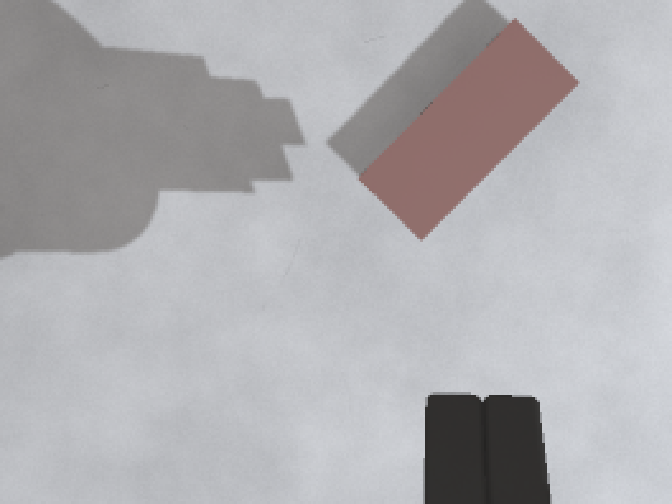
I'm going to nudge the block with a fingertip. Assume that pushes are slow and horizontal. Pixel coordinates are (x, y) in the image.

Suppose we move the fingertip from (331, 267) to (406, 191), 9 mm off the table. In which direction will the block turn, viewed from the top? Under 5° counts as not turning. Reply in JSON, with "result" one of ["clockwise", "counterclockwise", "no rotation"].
{"result": "no rotation"}
